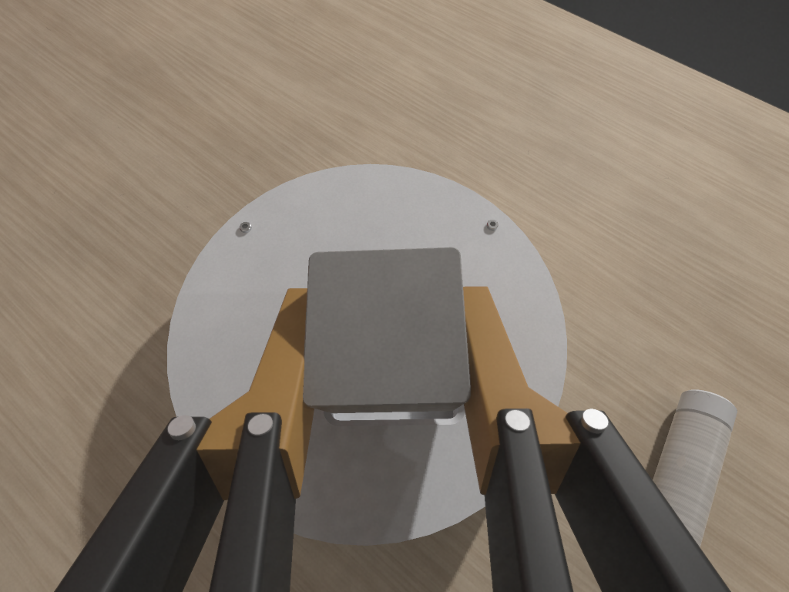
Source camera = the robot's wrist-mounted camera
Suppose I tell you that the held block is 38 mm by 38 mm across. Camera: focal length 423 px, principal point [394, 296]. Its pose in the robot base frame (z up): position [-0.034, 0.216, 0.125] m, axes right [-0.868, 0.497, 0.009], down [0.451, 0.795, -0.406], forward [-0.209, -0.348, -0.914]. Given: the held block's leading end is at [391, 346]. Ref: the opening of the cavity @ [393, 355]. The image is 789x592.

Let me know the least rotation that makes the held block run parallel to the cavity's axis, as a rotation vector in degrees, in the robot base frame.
[3, -5, 0]
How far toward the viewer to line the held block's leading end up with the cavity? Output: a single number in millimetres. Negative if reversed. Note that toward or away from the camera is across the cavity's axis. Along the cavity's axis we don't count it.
-0.4
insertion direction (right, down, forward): [-0.01, 0.41, 0.91]
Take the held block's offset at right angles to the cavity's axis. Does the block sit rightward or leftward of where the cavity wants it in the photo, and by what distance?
Leftward, 0.9 mm
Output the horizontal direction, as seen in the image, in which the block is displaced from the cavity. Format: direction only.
left
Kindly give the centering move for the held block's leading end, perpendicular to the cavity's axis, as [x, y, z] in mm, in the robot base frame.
[-1.0, 0.1, 0.0]
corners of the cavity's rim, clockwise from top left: [334, 299], [450, 298], [460, 417], [329, 419]
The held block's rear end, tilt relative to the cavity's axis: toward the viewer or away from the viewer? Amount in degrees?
6 degrees toward
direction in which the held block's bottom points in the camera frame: [0.04, 0.31, 0.95]
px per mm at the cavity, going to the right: 3.1
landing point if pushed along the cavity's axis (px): [391, 356]
